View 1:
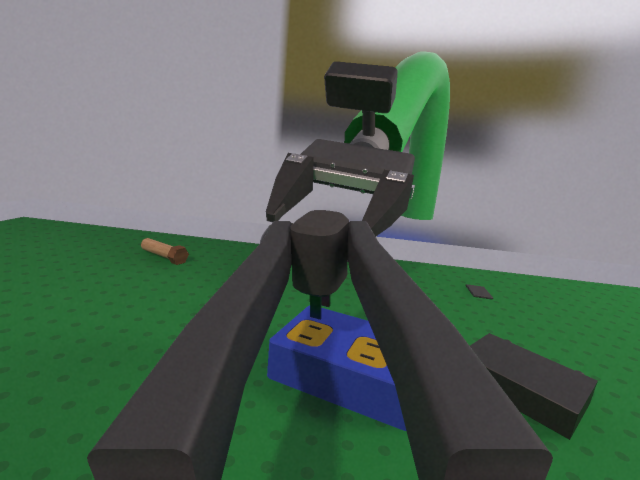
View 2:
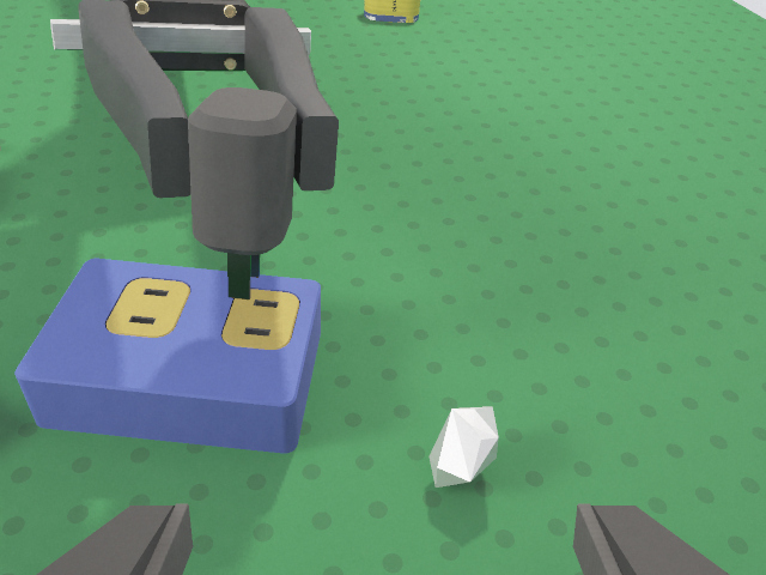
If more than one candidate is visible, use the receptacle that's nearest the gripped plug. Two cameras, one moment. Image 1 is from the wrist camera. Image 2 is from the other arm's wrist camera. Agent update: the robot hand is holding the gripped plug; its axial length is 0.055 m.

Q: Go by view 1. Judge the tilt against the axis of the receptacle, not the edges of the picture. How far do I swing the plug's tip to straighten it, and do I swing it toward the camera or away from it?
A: 9°, toward the camera
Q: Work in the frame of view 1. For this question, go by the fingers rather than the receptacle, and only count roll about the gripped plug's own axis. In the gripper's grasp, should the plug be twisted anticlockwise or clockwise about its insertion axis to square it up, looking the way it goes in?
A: Anticlockwise
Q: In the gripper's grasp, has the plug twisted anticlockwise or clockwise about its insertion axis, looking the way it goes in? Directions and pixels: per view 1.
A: Clockwise
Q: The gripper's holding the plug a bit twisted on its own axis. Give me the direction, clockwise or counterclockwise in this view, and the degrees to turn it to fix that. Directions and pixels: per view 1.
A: Counterclockwise, 23°
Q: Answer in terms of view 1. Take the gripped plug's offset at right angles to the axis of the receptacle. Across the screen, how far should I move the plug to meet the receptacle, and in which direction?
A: 4.5 mm to the left
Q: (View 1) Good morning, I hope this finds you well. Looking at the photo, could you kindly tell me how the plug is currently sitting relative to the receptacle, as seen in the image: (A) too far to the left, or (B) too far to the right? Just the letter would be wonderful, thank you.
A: B
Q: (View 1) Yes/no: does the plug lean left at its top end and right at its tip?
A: yes
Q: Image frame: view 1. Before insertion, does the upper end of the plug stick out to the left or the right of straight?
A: left
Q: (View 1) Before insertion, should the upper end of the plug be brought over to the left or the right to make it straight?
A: right
